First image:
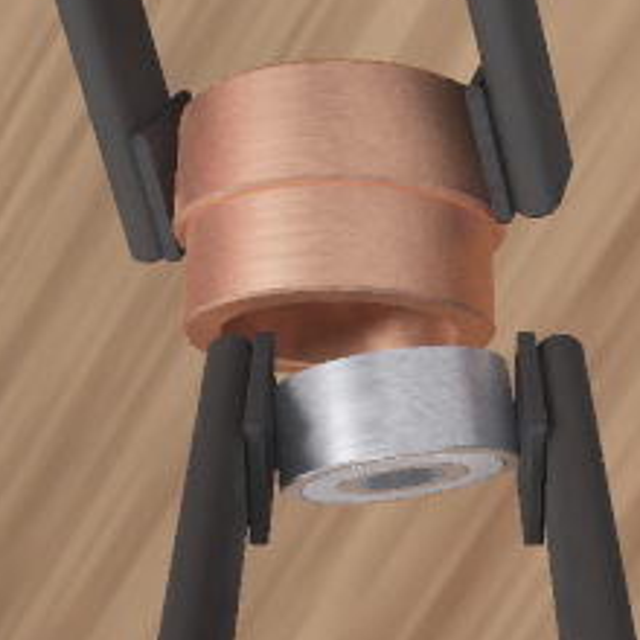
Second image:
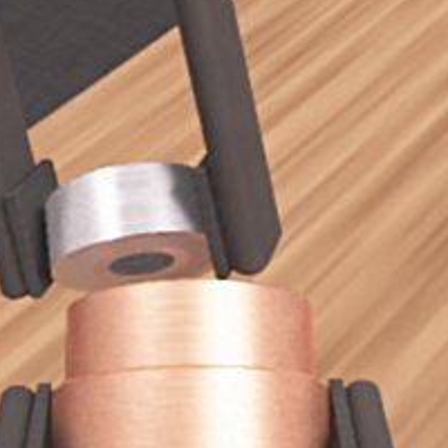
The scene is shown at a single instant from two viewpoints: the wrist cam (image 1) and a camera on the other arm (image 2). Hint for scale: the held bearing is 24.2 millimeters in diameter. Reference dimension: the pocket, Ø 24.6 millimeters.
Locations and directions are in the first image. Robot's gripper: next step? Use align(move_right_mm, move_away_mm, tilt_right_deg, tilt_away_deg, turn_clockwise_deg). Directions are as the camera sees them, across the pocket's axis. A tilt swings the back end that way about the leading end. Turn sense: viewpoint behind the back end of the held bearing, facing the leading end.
align(-5.2, 4.3, -8, 0, 0)
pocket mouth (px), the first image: [338, 336]
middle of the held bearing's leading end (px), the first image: [388, 381]
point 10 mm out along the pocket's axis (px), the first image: [337, 433]
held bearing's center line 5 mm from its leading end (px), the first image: [395, 431]
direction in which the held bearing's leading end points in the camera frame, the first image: [-0.13, -0.87, 0.47]
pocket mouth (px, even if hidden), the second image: [189, 309]
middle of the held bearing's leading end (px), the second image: [141, 263]
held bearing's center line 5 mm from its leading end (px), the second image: [137, 229]
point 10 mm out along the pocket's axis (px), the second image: [188, 237]
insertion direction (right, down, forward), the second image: [0.02, 0.92, -0.39]
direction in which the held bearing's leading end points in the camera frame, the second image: [0.14, 0.89, -0.44]
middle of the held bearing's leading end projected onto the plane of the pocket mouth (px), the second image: [141, 306]
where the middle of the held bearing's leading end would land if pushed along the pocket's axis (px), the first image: [388, 325]
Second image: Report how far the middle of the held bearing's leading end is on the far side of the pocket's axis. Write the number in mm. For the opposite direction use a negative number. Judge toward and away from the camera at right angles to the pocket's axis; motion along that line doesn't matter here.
-2.2
